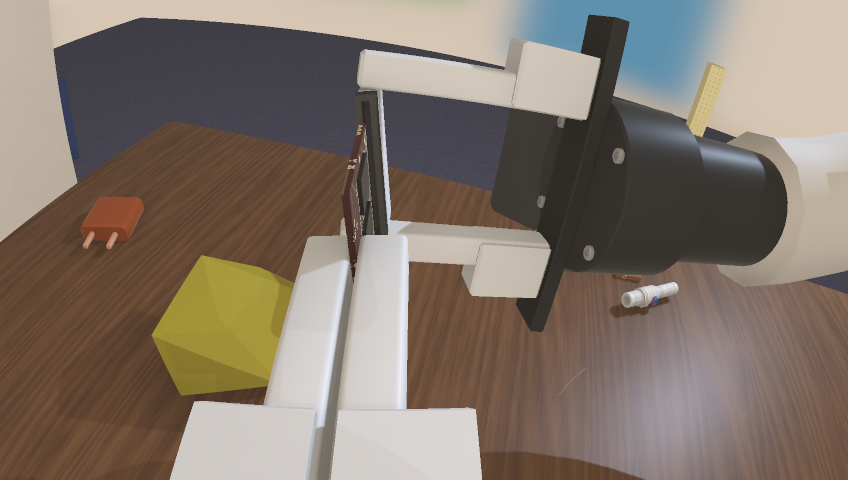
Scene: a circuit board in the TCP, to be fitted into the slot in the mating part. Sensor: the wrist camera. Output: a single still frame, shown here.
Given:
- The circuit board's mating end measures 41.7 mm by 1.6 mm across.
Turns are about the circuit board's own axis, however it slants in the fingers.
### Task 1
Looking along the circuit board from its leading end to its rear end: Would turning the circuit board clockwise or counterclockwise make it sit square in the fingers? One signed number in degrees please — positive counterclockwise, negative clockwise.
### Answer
0.0

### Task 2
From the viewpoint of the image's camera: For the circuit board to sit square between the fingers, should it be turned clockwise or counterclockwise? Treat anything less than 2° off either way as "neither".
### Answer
neither
